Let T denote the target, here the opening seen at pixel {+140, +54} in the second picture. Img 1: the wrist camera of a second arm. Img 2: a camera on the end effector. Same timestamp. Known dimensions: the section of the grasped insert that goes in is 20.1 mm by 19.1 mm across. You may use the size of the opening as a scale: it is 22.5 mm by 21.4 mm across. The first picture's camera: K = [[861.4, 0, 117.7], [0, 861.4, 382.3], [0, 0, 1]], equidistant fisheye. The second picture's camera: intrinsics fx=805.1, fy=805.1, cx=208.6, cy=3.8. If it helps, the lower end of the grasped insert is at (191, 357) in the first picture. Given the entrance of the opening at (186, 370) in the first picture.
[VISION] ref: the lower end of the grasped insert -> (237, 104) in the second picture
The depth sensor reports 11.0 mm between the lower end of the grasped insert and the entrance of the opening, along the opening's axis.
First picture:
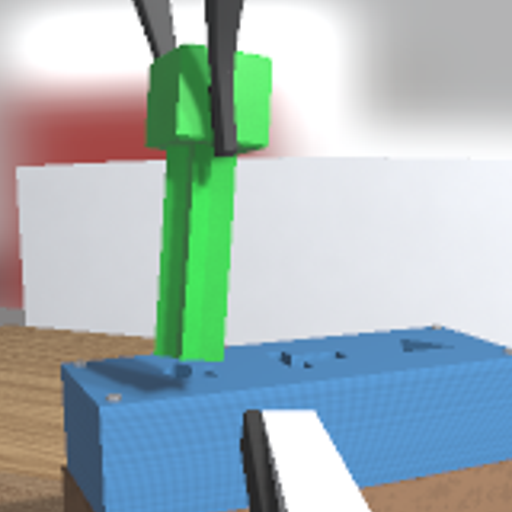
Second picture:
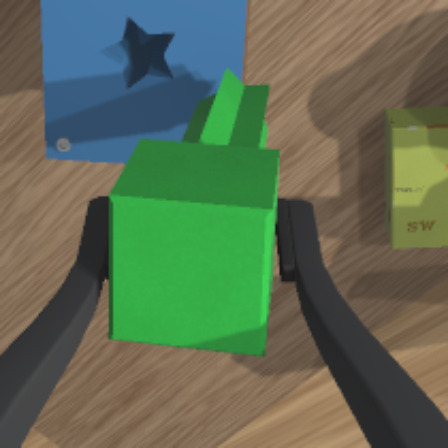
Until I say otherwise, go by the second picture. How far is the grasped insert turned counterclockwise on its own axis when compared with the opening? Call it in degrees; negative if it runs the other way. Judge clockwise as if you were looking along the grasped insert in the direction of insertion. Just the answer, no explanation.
1
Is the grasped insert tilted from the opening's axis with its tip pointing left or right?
right
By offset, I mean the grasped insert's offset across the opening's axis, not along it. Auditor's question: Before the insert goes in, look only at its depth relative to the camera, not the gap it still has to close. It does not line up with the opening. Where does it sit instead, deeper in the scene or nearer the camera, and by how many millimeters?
Deeper in the scene, 4.8 mm
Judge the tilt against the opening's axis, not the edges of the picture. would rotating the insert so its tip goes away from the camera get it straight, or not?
no
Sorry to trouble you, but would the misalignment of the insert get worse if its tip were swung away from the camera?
Yes
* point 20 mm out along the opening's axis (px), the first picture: (184, 309)
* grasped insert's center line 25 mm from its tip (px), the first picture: (197, 269)
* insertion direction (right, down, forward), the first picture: [0.04, 0.97, 0.25]
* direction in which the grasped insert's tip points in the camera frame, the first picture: [-0.06, 0.99, 0.14]
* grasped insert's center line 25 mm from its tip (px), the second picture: (227, 139)
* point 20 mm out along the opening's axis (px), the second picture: (130, 86)
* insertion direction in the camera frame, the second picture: [0.05, -0.35, 0.94]
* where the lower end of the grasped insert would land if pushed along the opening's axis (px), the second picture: (238, 86)
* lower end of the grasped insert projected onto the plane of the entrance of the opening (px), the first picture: (192, 395)
